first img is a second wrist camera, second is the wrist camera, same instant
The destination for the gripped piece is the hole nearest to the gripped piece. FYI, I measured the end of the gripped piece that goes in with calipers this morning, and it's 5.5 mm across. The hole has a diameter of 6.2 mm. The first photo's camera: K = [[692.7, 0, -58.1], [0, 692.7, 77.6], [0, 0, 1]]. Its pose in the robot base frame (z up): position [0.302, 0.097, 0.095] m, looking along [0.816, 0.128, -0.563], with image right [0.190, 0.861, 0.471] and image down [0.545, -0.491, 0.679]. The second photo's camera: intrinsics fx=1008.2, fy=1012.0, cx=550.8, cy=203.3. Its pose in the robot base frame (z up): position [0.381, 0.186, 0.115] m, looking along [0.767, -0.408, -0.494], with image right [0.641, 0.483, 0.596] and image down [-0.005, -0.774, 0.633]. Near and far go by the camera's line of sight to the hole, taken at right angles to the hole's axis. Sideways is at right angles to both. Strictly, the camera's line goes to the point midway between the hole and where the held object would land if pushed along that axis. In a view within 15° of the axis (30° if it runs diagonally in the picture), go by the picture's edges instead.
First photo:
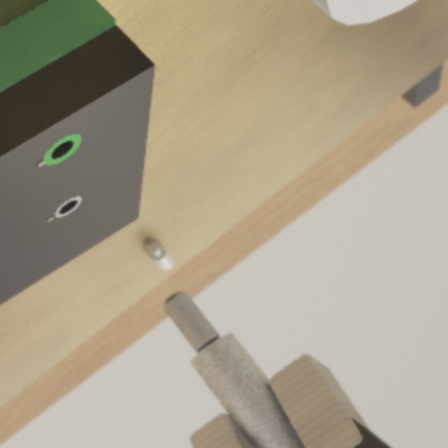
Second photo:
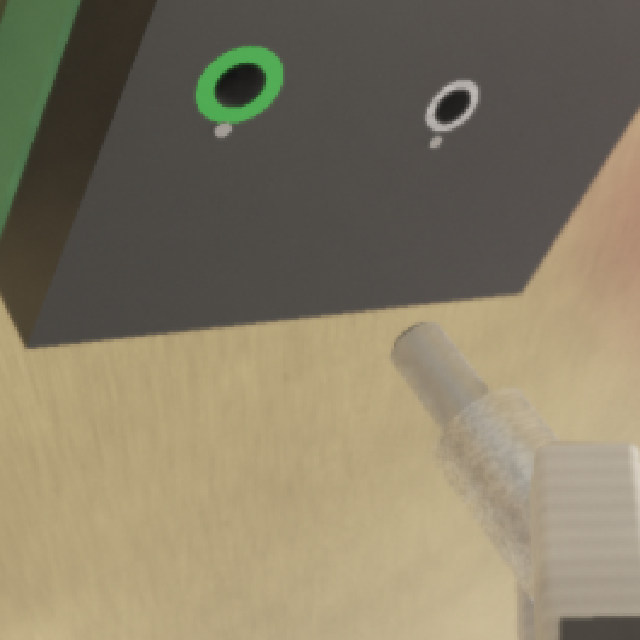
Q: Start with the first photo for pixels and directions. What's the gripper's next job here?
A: Move the gripped piece 1 mm right and 2 mm farther from the camera. Then slide it straight in.
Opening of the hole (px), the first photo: (62, 149)
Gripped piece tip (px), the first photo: (172, 296)
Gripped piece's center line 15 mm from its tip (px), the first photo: (225, 367)
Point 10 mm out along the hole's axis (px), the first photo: (88, 183)
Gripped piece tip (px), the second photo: (411, 338)
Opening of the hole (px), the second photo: (240, 85)
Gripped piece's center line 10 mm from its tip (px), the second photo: (471, 418)
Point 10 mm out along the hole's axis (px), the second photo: (281, 139)
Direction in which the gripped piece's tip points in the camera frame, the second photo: [-0.60, -0.63, 0.49]
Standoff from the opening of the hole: 39 mm
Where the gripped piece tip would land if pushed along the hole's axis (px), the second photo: (225, 91)
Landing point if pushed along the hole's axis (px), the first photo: (58, 148)
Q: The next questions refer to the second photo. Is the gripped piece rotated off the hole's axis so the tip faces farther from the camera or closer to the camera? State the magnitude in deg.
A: 0°
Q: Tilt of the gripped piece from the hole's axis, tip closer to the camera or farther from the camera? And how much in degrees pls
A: 0°
